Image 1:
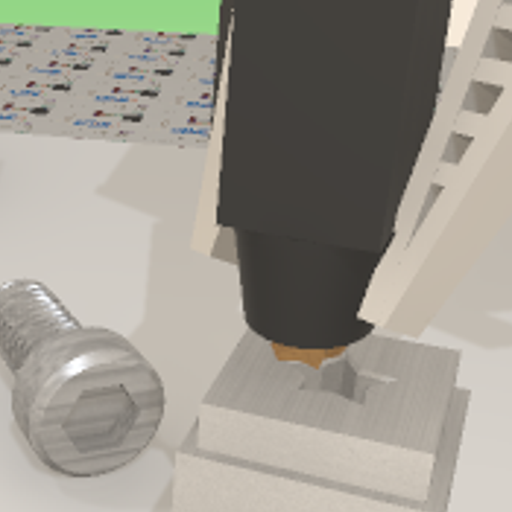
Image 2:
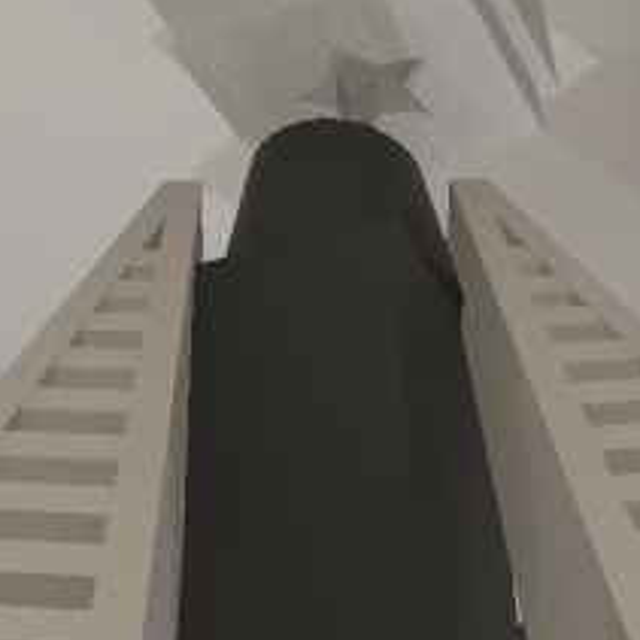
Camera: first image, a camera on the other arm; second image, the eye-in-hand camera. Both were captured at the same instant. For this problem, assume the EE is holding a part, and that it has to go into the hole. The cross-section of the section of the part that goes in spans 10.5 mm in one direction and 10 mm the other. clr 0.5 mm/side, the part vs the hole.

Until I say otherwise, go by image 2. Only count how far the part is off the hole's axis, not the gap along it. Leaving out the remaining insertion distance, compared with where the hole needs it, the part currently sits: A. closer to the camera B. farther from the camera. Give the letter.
B
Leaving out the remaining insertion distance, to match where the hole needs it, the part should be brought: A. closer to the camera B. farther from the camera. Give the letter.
A
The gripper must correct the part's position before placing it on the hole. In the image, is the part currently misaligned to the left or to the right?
To the left
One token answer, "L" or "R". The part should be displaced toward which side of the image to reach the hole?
R
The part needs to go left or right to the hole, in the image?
Right
